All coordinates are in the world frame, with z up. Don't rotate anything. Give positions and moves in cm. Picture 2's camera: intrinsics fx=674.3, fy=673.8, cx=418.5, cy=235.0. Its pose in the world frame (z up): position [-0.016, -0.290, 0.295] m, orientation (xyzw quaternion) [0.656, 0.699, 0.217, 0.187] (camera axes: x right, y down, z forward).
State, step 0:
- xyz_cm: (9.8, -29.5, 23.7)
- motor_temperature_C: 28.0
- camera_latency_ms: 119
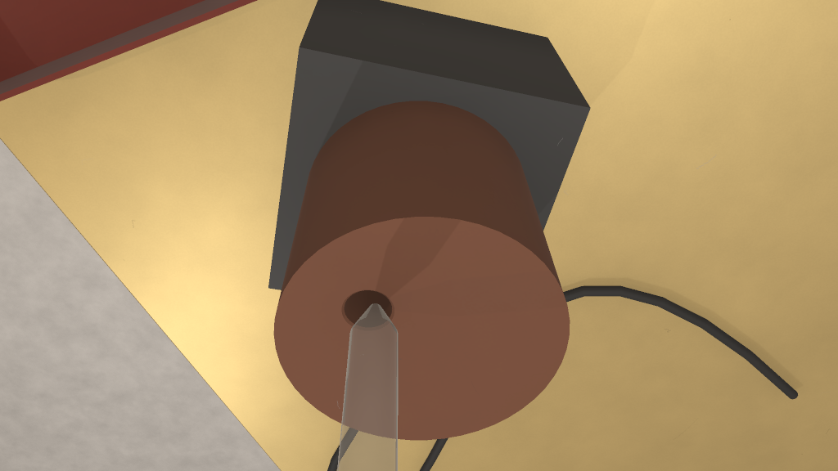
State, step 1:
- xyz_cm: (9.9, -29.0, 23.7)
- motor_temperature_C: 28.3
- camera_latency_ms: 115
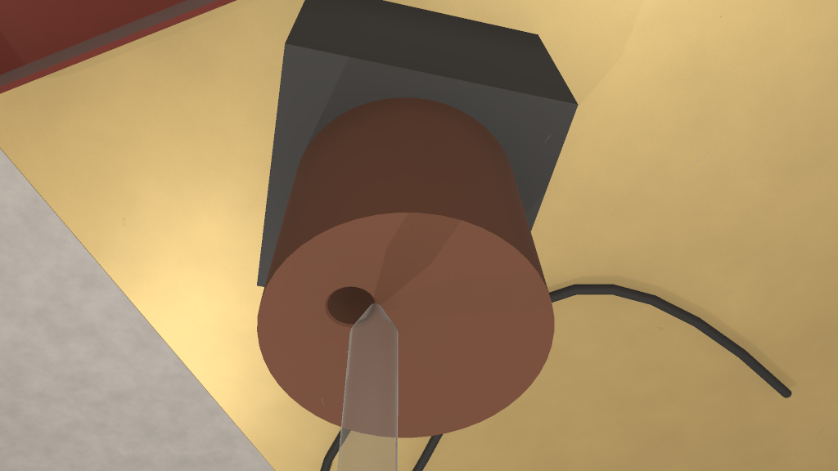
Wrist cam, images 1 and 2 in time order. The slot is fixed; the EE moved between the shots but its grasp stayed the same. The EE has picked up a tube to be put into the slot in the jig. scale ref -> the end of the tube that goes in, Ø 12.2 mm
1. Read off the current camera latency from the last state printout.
115 ms
